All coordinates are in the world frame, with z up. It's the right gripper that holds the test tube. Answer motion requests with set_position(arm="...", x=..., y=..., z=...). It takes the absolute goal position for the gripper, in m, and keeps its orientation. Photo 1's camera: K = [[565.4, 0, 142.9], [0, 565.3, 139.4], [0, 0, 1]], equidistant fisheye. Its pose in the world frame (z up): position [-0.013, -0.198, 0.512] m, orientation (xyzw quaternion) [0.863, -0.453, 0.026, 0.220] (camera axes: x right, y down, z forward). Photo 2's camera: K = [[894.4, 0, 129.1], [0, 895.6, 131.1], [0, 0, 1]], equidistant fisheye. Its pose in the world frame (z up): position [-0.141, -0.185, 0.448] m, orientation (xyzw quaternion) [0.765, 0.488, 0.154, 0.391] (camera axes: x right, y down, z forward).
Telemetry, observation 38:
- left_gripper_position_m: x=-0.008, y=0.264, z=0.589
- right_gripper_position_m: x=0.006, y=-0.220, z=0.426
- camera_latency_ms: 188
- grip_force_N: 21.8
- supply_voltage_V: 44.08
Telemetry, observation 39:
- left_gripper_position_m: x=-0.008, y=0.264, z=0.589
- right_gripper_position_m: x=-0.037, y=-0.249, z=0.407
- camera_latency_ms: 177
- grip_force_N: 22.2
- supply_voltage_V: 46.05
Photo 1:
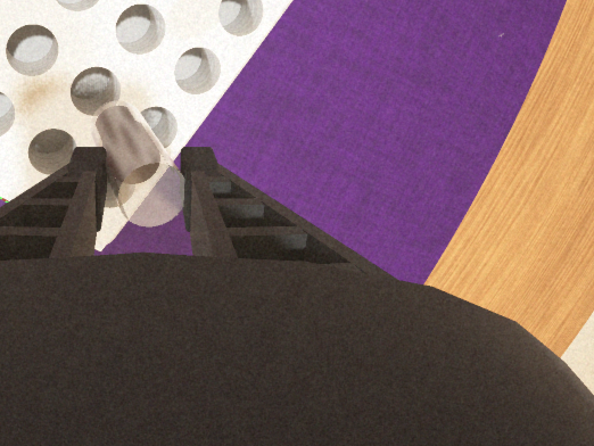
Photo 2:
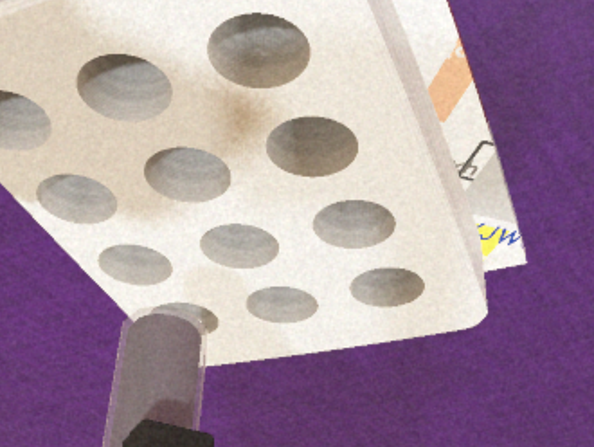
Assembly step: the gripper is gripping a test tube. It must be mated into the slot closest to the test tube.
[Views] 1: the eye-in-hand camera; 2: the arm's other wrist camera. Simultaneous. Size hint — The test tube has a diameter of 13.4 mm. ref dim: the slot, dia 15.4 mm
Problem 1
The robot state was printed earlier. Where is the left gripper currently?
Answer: x=-0.008, y=0.264, z=0.589
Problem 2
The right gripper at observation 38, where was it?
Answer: x=0.006, y=-0.220, z=0.426
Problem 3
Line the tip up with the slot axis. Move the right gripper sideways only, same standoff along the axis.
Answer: set_position(arm="right", x=-0.037, y=-0.249, z=0.407)
